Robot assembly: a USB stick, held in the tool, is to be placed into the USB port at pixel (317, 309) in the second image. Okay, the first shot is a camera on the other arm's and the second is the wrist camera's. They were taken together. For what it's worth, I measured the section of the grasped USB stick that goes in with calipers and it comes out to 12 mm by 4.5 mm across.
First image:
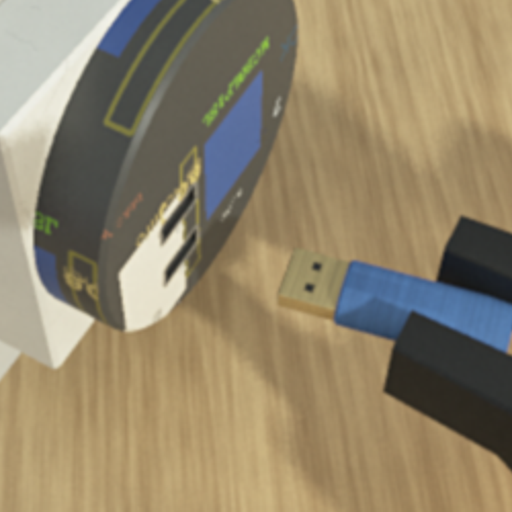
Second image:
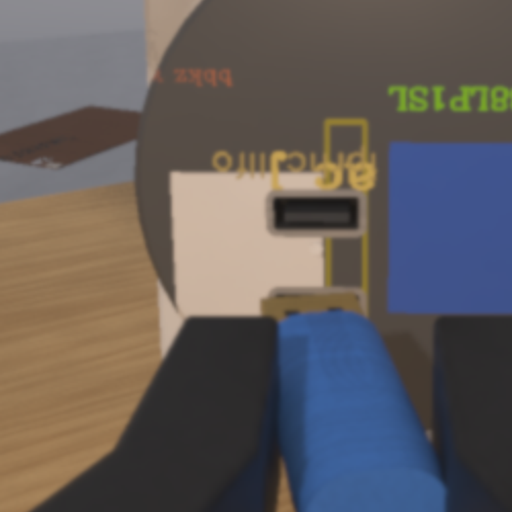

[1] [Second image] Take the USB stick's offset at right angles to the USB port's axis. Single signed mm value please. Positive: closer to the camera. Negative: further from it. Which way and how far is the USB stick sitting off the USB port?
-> 11

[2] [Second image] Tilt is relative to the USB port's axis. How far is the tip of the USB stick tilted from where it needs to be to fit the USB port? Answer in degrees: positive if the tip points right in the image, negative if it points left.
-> -11°

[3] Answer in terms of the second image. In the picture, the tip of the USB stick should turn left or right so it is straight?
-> right

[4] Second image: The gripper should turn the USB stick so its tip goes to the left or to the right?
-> So the tip goes to the right.

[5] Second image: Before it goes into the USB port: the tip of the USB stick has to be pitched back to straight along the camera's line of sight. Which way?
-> Toward the lens

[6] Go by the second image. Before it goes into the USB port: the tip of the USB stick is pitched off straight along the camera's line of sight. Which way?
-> Away from the lens

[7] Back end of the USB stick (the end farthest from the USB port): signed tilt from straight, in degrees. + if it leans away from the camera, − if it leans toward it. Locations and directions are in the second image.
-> -2°
